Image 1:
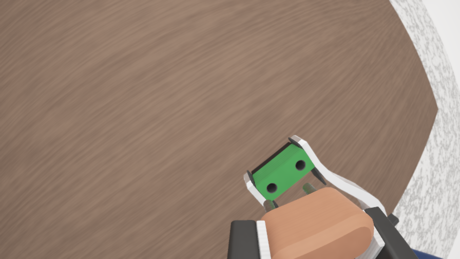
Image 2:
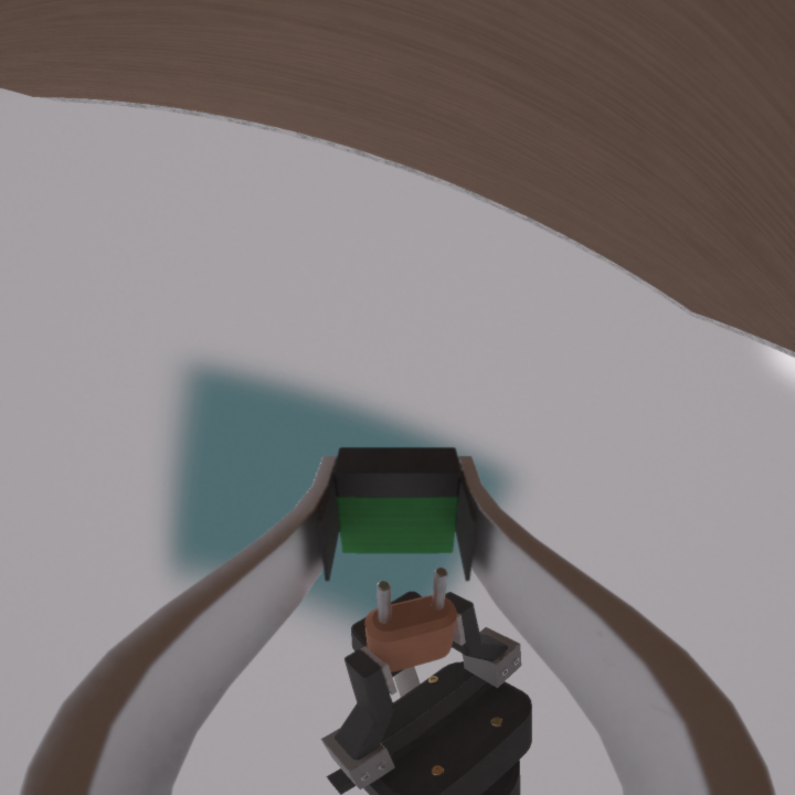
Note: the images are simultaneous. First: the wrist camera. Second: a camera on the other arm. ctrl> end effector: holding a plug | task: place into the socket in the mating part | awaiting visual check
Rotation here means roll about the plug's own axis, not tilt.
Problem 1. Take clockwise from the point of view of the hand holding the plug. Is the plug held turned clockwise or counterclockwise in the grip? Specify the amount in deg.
22° counterclockwise

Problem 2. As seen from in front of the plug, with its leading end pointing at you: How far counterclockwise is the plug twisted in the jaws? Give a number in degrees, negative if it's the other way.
-22
